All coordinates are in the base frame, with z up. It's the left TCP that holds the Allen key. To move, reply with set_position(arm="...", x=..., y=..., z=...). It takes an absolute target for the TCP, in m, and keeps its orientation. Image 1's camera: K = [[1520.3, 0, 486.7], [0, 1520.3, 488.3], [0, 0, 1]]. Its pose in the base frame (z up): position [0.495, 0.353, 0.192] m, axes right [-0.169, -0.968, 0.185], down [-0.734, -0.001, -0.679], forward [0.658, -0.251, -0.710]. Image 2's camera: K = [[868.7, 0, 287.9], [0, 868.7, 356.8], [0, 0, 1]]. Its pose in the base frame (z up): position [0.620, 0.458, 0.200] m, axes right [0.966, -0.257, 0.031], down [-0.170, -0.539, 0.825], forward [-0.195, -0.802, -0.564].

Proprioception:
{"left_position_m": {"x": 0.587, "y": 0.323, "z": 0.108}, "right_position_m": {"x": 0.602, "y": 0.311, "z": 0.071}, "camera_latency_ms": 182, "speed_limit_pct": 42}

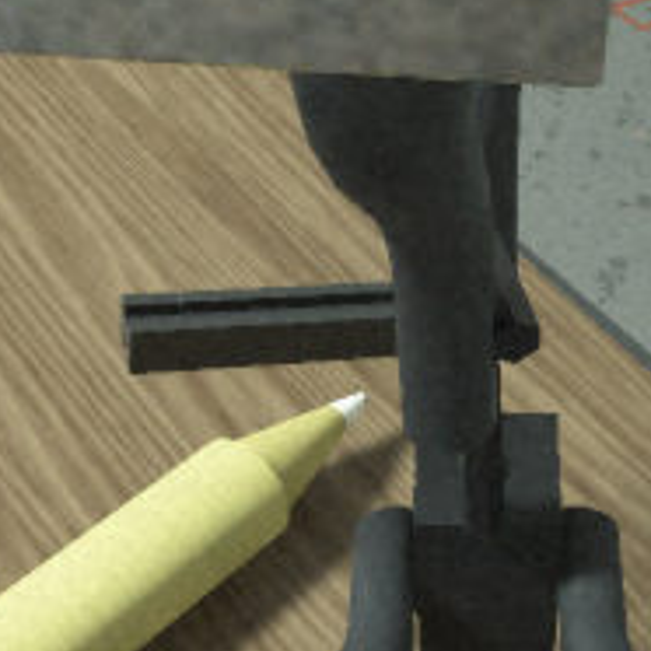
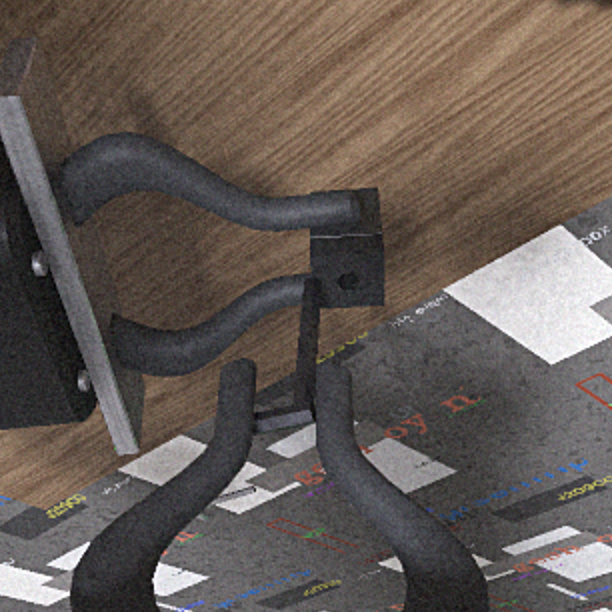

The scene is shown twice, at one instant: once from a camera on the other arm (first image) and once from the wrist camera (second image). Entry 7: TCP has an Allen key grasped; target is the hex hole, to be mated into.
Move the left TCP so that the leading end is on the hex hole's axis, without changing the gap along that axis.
set_position(arm="left", x=0.595, y=0.321, z=0.108)
